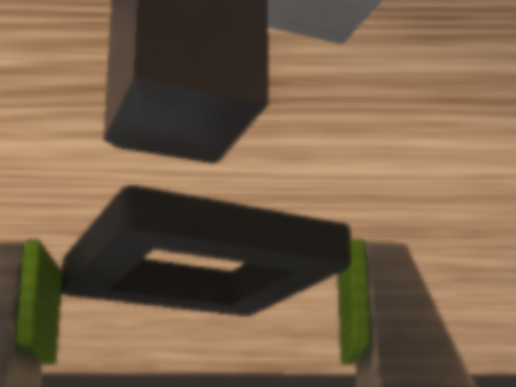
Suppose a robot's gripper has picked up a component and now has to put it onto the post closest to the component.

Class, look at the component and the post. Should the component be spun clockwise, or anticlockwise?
anticlockwise
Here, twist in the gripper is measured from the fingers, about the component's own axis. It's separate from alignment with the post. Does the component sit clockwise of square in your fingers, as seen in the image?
Yes
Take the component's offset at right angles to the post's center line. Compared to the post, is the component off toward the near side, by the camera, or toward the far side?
Toward the far side, 1 mm.
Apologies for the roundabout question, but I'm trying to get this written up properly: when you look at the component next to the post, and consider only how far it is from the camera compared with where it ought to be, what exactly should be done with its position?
Move it closer to the camera
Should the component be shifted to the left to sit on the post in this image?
Yes
